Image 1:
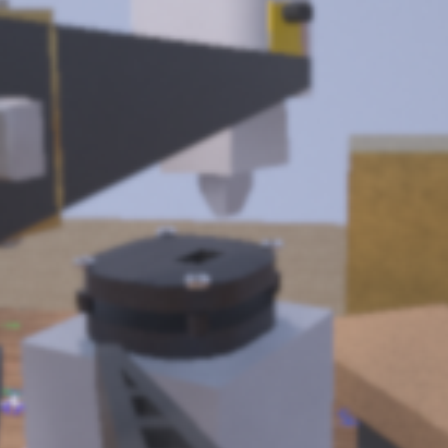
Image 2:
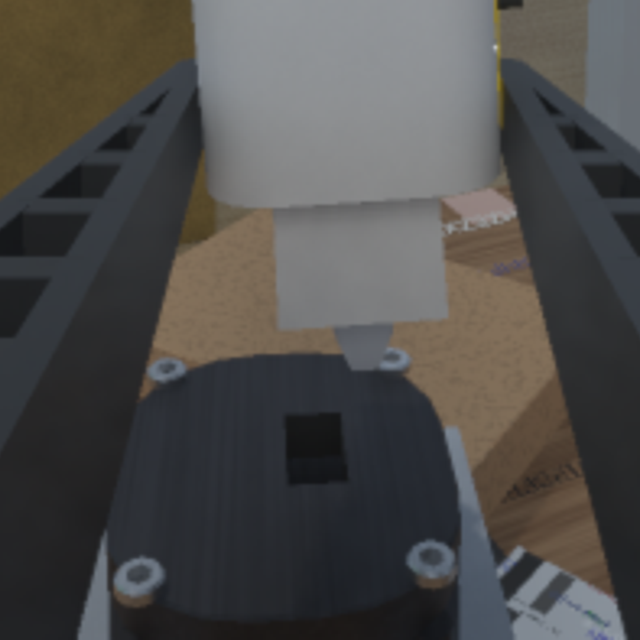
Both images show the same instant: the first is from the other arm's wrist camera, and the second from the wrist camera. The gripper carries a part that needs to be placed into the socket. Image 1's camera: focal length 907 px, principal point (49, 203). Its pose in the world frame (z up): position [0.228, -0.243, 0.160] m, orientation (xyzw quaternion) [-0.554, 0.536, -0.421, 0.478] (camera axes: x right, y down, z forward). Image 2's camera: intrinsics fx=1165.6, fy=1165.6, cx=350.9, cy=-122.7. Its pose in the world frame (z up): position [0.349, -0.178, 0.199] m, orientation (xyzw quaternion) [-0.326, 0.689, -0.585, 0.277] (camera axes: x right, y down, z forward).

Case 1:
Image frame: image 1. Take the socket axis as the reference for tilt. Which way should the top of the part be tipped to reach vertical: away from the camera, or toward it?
toward
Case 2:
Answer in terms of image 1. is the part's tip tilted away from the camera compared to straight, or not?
no
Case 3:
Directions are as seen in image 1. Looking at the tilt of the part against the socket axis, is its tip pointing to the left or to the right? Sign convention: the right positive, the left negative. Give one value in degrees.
1.2
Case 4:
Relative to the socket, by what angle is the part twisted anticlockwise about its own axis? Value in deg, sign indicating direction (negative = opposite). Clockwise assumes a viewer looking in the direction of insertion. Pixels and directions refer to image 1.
-3.0
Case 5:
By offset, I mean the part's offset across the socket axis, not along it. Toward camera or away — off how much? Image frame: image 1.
1.2 mm toward the camera.
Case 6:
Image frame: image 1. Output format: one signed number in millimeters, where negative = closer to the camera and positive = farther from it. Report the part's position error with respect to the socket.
-1.2
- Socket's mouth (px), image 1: (200, 256)
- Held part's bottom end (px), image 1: (227, 215)
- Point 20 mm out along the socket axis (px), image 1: (199, 181)
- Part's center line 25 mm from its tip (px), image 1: (224, 117)
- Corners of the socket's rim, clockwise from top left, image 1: (172, 260), (200, 248), (226, 252), (199, 264)
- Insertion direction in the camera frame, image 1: [0.04, 0.98, 0.19]
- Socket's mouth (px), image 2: (315, 447)
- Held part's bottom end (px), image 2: (365, 356)
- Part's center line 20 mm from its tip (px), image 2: (356, 212)
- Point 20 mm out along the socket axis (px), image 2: (314, 307)
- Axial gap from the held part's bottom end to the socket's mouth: 11.3 mm
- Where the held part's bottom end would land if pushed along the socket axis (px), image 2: (364, 433)
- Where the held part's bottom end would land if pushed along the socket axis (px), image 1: (227, 257)
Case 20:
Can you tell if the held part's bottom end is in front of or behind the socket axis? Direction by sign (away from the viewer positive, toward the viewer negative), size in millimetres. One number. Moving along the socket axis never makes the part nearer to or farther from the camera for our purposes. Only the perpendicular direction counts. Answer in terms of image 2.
2.8
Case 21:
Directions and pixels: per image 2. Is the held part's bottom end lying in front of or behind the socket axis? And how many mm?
2.8 mm behind
